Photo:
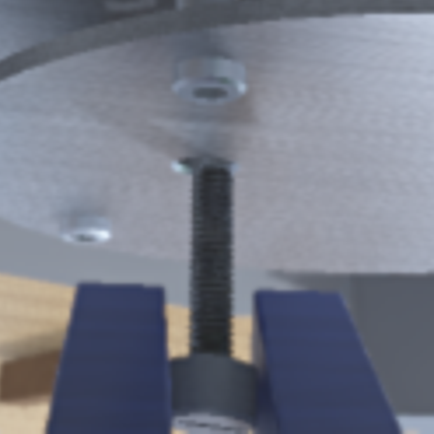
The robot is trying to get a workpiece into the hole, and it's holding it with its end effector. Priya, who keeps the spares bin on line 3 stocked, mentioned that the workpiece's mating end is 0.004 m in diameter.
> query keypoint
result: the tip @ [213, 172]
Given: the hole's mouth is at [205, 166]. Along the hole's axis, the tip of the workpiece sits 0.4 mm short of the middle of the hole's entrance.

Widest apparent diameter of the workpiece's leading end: 43 px
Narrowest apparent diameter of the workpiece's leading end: 17 px
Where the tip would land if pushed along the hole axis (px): [212, 168]
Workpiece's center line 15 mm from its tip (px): [210, 363]
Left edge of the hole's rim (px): [176, 166]
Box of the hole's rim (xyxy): [176, 158, 234, 174]
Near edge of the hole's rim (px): [205, 158]
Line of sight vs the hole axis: 76°
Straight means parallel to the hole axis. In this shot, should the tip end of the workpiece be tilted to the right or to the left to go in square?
It should be tilted to the left.
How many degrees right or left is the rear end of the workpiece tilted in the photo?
2° left.
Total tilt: 7°
